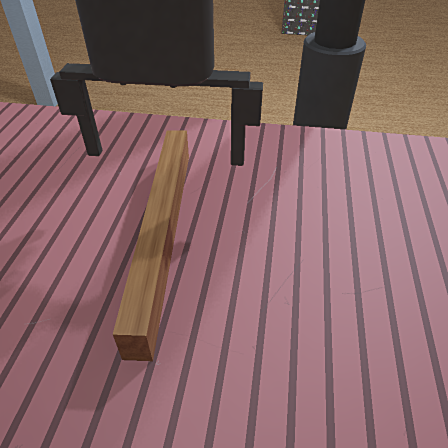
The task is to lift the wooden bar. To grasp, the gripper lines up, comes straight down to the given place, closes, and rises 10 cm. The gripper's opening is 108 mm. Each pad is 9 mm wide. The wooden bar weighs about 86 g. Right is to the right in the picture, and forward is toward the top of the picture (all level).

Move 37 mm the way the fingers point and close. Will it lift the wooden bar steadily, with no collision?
No.
